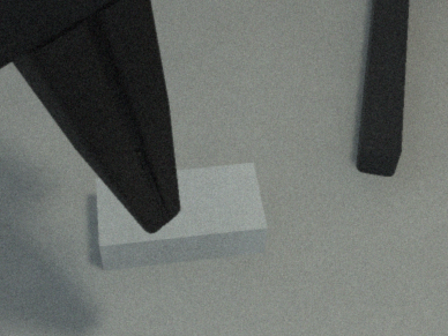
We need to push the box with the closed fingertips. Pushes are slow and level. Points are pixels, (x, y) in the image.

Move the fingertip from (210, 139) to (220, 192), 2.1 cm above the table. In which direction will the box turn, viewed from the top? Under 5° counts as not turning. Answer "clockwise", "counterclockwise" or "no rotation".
clockwise

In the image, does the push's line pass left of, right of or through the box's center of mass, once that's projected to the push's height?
Right of it

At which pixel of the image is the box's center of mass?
(180, 215)

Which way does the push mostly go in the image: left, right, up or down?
down
